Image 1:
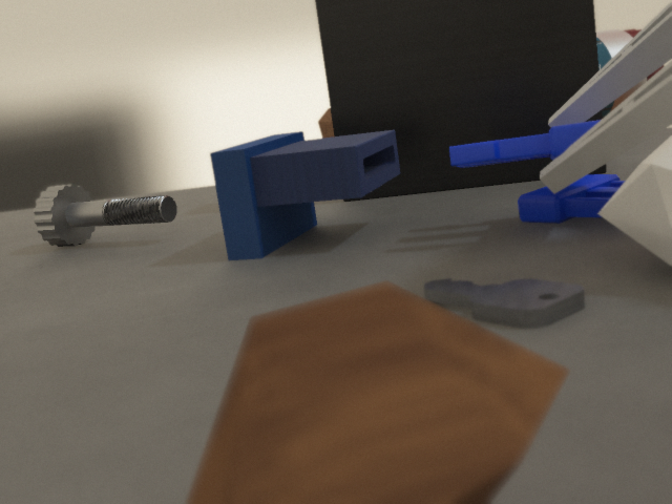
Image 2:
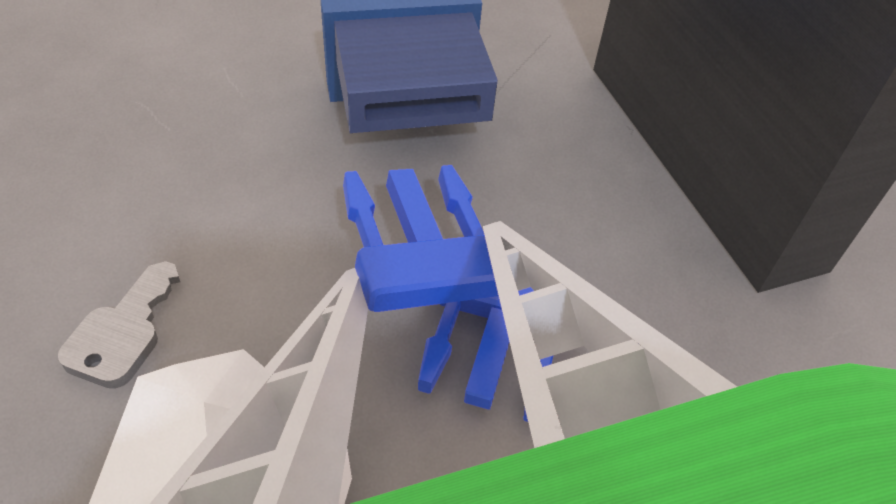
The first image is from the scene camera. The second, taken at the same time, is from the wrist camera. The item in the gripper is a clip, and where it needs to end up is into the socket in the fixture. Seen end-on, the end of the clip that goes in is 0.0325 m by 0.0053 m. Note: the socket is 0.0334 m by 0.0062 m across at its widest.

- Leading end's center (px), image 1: (455, 158)
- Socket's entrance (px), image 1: (380, 161)
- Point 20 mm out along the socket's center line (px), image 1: (443, 154)
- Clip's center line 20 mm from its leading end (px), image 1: (526, 148)
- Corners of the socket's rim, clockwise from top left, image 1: (362, 159), (393, 144), (395, 163), (365, 180)
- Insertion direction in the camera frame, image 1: [-0.93, 0.06, 0.35]
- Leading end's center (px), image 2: (398, 175)
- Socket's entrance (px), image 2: (423, 107)
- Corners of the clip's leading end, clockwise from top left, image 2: (344, 171), (453, 164), (449, 179), (342, 187)
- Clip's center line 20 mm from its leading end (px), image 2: (421, 230)
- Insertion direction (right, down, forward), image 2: [-0.20, -0.76, 0.61]
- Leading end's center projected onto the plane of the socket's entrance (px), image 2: (384, 111)
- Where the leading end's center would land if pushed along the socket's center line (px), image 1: (369, 166)

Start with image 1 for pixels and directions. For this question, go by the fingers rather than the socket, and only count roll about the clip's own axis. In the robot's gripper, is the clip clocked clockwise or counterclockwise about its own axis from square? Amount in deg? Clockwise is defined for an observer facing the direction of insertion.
Clockwise, 27 degrees

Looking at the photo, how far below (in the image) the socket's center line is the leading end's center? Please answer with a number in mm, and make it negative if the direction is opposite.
1.3

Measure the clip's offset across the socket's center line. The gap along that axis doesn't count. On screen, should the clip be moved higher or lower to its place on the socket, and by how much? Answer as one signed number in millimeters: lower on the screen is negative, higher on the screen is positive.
+1.3 mm

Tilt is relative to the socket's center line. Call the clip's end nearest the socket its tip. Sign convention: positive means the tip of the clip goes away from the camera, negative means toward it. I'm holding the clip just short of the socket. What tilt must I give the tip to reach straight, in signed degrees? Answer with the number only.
7

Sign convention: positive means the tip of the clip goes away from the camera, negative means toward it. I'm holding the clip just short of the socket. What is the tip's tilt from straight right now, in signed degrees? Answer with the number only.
-7

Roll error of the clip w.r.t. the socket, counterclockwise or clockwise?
Clockwise

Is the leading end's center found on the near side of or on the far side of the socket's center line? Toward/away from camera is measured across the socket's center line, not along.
Near side

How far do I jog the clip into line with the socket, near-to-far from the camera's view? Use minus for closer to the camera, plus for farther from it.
+11.1 mm

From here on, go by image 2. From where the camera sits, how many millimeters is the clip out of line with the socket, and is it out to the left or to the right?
10.9 mm, to the left

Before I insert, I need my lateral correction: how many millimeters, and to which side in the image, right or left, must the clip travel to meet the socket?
10.9 mm, right
